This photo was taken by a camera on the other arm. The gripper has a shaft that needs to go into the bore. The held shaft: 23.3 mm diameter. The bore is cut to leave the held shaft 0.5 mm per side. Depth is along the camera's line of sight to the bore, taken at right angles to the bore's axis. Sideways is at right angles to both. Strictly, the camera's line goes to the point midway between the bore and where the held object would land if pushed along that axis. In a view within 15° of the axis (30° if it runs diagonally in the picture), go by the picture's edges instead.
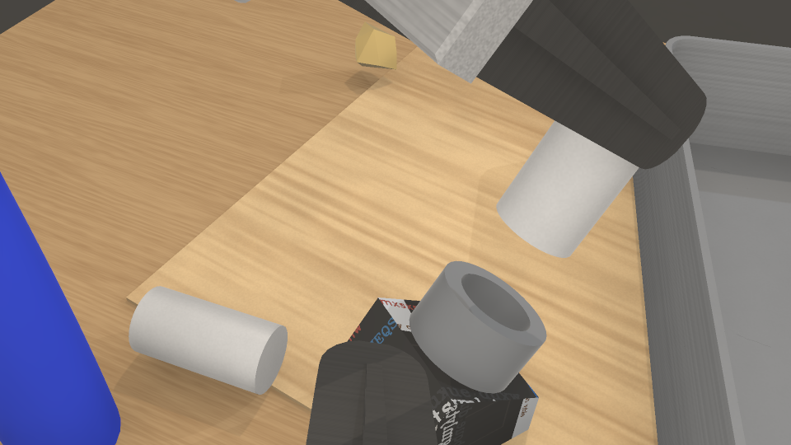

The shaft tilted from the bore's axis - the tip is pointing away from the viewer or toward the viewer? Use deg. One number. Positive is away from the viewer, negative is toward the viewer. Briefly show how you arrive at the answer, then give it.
Tip at (534, 228)
20 mm back along its center line: (579, 166)
If it were straight, that would be at (581, 167)
The difference has a component of 0.8 px toward the viewer
At about 0.68 px/mm, that's 0.8 / 0.68 = 1.2 mm
Its back end leans asin(1.2 / 20) = 3° that way, so its tip points away from the viewer
Answer: 3
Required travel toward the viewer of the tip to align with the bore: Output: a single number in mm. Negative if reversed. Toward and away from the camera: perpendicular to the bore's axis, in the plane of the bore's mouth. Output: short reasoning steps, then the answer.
Tip at (534, 228), bore at (496, 301)
Gap along the axis ≈ 28.4 mm
Pushed straight in, it lands at (472, 307)
Its miss has a component of 19.0 px toward the viewer
Scale that way ≈ 1.34 px/mm
Offset = 19.0 / 1.34 = 14.2 mm
Answer: -14.2
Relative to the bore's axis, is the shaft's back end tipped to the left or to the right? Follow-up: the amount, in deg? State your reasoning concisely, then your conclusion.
Tip at (534, 228)
20 mm back along its center line: (579, 166)
If it were straight, that would be at (581, 167)
The difference has a component of 1.7 px to the left
At about 4.05 px/mm, that's 1.7 / 4.05 = 0.4 mm
Its back end leans asin(0.4 / 20) = 1° that way, so its tip points to the right
Answer: Left, 1°
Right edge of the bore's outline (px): (529, 327)
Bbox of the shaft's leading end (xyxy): [496, 200, 571, 257]
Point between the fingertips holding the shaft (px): (642, 111)
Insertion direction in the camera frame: [-0.52, 0.77, 0.37]
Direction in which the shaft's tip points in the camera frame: [-0.48, 0.77, 0.42]
